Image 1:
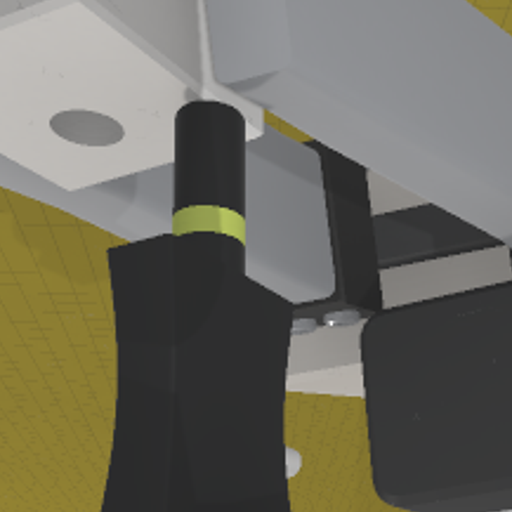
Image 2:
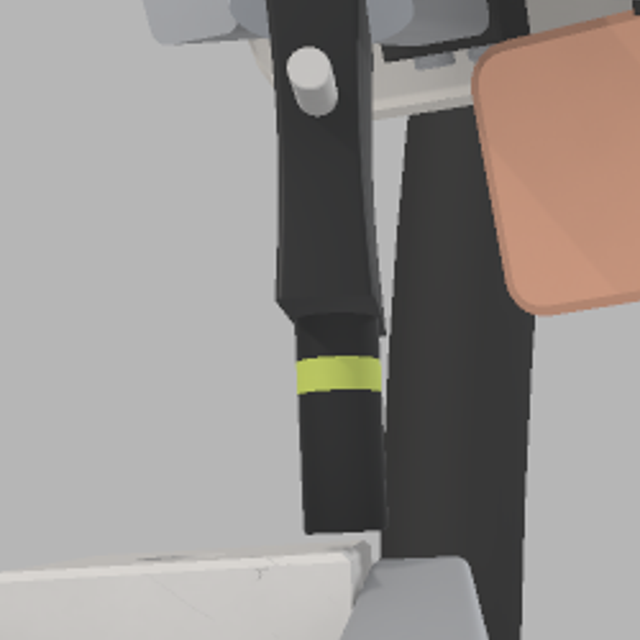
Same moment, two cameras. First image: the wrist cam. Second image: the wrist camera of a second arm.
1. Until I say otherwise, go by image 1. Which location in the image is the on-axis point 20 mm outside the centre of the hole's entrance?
(76, 359)

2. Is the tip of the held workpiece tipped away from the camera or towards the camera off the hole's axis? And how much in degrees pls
1° away

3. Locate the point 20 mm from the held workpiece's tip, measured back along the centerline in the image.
(207, 355)

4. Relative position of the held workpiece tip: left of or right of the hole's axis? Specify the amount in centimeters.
0.95 cm right

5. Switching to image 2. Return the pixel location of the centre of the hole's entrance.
(182, 557)

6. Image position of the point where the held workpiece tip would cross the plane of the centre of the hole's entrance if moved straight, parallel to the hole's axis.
(347, 548)

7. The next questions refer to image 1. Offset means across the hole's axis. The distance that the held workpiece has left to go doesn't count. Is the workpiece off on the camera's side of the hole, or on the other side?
the camera's side

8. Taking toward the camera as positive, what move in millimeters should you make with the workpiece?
-5.8 mm

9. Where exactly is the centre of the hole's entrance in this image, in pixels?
(87, 128)

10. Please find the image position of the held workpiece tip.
(210, 118)

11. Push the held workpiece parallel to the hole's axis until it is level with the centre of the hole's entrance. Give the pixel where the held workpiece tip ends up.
(211, 106)

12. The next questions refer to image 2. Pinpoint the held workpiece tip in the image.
(346, 532)

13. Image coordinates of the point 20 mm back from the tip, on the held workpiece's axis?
(332, 228)

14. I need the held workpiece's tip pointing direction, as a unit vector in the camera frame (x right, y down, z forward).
[0.05, 1.00, -0.04]

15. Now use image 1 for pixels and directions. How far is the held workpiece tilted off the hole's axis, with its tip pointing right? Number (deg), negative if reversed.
0

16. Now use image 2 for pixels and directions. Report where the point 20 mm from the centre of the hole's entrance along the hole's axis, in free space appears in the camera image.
(168, 256)

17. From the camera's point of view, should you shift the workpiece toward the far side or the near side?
The far side
